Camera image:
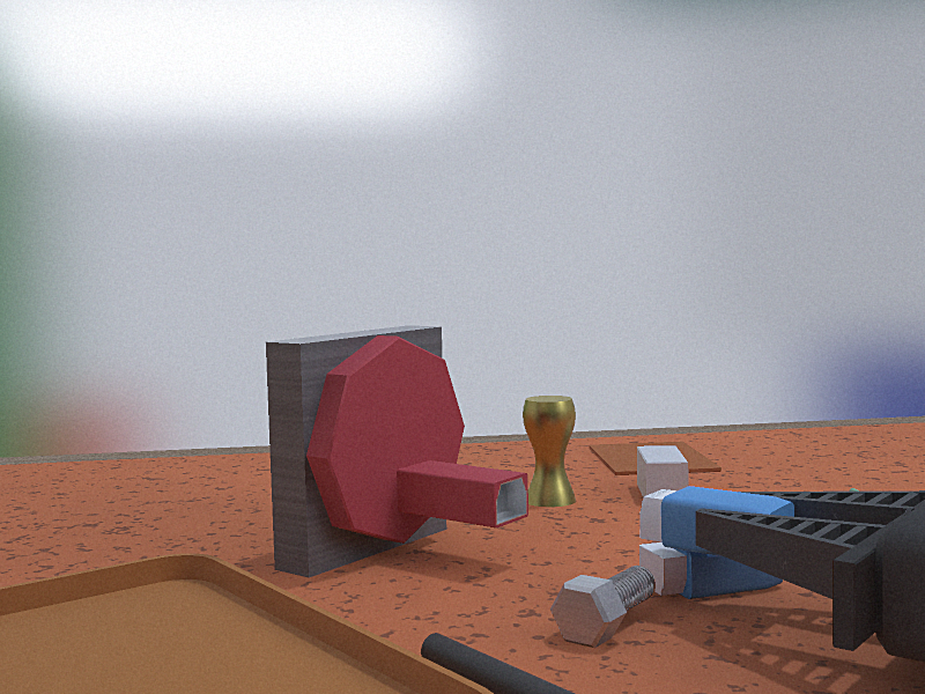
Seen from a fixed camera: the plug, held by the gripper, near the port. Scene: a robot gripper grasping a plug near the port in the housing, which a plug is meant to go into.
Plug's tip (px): x=653, y=512
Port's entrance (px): x=511, y=500
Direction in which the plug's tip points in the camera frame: [-0.78, -0.04, 0.63]
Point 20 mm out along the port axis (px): x=556, y=506
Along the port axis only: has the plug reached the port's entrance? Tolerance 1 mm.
No
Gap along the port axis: 59.0 mm
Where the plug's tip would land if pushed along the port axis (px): x=513, y=492
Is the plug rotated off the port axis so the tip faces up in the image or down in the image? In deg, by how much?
0.0 deg
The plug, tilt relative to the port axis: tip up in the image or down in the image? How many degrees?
0.0 deg
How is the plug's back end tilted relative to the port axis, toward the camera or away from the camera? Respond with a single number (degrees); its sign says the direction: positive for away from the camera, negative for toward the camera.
-1.5
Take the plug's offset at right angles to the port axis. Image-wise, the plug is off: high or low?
High
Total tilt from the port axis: 1.5 deg
